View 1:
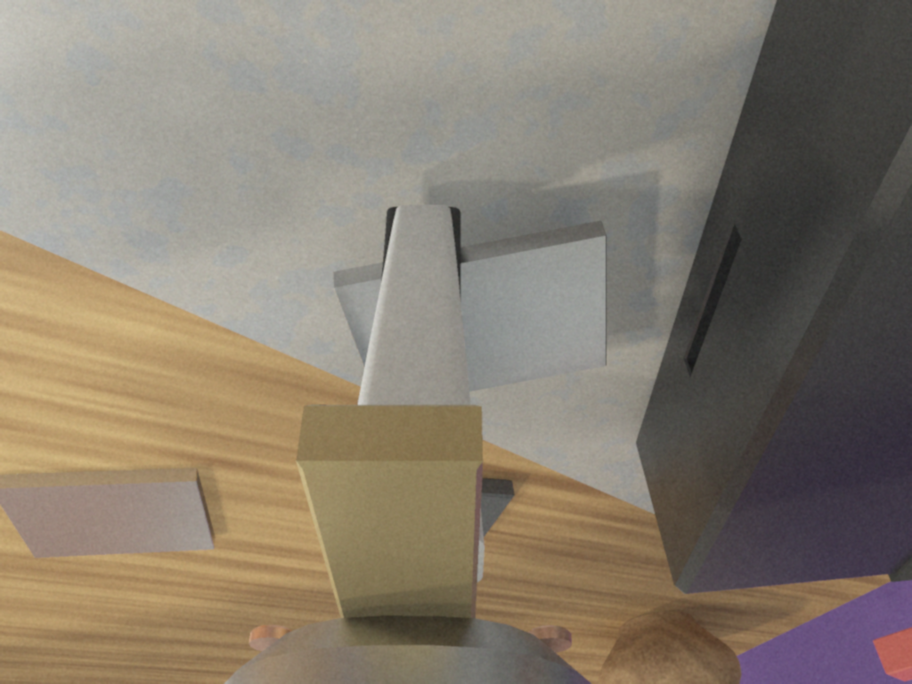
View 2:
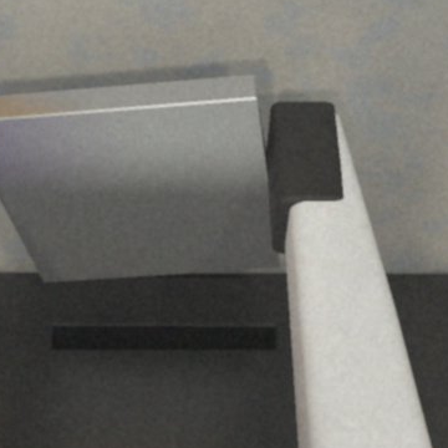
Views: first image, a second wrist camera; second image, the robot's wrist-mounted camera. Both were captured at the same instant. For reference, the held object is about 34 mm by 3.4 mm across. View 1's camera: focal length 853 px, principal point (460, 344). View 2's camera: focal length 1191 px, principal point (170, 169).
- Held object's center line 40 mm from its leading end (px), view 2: (110, 110)

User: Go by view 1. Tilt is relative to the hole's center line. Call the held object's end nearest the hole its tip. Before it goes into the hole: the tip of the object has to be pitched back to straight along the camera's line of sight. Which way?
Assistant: Away from the lens

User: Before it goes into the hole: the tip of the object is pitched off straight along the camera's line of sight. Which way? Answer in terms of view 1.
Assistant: Toward the lens
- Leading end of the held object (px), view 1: (604, 299)
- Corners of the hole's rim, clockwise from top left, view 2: (52, 324), (274, 325), (276, 348), (51, 347)

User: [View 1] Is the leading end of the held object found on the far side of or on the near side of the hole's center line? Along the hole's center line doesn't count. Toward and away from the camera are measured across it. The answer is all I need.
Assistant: Far side
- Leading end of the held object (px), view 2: (160, 264)
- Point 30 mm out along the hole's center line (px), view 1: (532, 318)
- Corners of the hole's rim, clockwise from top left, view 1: (732, 221), (740, 239), (690, 375), (684, 358)
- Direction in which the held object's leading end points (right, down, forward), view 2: [0.14, 0.51, 0.85]
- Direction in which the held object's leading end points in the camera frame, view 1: [0.98, -0.19, -0.03]
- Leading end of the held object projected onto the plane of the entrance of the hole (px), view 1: (703, 292)
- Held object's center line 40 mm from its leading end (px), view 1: (372, 343)
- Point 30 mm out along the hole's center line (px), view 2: (164, 241)
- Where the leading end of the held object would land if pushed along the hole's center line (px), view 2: (161, 316)
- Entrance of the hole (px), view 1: (709, 305)
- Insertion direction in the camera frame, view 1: [0.99, -0.07, 0.07]
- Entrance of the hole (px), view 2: (163, 336)

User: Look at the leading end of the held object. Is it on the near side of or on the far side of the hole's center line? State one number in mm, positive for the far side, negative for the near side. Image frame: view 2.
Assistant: +3.3

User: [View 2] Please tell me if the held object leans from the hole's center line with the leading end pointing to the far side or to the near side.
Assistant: Far side
